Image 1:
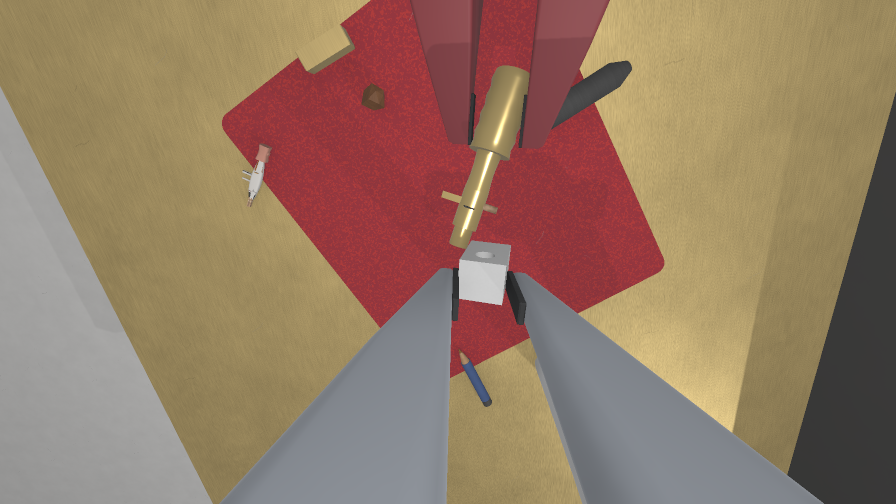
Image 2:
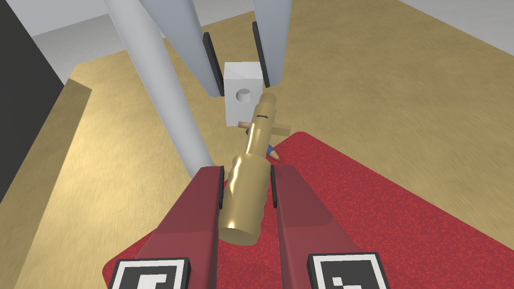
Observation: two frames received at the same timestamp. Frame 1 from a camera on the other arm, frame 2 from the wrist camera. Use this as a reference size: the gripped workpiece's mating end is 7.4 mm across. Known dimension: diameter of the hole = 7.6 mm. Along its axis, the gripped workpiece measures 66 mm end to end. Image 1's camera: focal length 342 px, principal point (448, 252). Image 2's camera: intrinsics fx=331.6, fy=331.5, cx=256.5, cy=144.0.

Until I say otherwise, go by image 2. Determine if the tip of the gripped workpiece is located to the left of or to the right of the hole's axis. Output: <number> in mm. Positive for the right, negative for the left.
11.0
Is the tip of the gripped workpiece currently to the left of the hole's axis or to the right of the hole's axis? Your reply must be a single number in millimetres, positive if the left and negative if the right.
-11.0
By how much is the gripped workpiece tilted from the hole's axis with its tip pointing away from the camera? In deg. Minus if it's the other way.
-12.2
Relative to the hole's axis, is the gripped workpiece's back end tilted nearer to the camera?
No
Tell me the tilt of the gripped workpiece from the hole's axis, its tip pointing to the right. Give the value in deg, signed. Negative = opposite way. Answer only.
13.5
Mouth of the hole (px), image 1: (485, 254)
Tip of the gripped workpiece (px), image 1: (457, 245)
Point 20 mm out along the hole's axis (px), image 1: (489, 204)
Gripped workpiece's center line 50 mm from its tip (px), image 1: (500, 119)
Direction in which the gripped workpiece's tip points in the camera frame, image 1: [-0.31, 0.94, 0.15]
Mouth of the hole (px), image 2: (244, 95)
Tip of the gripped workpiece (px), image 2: (268, 98)
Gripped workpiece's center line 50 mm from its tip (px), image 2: (245, 195)
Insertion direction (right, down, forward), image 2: [-0.03, -0.65, 0.76]
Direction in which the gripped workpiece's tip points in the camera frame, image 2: [0.19, -0.79, 0.59]
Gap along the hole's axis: 2.4 mm
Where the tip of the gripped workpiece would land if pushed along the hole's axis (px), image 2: (268, 95)
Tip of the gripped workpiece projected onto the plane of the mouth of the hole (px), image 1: (457, 251)
